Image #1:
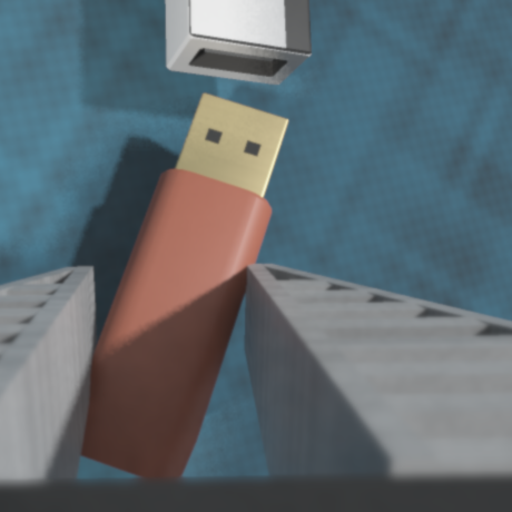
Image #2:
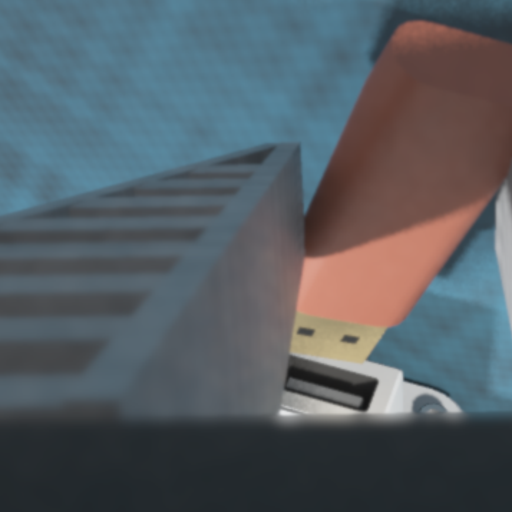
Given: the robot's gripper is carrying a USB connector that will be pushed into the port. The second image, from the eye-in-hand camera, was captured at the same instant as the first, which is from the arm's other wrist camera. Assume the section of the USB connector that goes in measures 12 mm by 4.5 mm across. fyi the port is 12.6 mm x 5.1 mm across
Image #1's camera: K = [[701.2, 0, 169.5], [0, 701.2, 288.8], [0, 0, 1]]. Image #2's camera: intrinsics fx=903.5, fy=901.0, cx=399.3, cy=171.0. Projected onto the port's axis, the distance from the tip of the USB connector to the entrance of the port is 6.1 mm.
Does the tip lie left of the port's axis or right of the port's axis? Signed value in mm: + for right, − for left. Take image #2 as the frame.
-0.5
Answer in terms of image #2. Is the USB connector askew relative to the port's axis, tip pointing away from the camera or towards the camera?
away
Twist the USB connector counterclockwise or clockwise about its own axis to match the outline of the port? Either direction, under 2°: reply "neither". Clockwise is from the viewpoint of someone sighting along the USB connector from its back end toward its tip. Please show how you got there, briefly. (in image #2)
Across its tip, its midline runs from (267, 332) to (363, 348)
Matched to the port, that would run from (271, 319) to (360, 362)
So it's rolled about 18° counterclockwise
Answer: clockwise
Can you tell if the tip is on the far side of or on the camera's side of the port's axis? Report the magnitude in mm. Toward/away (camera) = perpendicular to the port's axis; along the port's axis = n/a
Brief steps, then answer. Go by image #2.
Image #2: tip at (316, 340), port at (325, 382)
Image #1: tip at (244, 113), port at (238, 63)
Let g be the gap along the axis, d the offset away from image #2's camera, and s the offset to the right in image #2
s ≈ -0.5 mm
In image #2 it looks 5.1 mm out along the axis: 0.52 g + 0.85 d = 5.1
In image #1 it looks 6.5 mm out along the axis: 0.89 g + 0.45 d + 0.02 s = 6.5
Solving: g = 6.2 mm, d = 2.2 mm
Answer: 2.2 mm to the far side
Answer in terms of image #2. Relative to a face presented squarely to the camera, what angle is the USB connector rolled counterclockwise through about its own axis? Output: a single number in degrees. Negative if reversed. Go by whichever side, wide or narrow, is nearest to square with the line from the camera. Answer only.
23
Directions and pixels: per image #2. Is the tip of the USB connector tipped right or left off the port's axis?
left
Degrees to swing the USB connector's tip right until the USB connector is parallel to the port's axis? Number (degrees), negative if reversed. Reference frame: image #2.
19
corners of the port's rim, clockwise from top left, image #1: (200, 47), (289, 60), (272, 77), (187, 65)
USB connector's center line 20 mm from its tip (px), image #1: (197, 246)
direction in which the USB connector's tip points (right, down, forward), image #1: [0.33, -0.92, 0.23]
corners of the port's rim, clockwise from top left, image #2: (286, 353), (380, 379), (367, 414), (271, 386)
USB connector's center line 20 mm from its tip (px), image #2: (366, 254)
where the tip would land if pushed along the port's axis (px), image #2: (319, 367)
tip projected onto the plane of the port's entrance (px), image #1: (242, 70)
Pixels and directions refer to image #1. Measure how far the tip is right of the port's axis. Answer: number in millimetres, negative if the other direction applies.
0.6
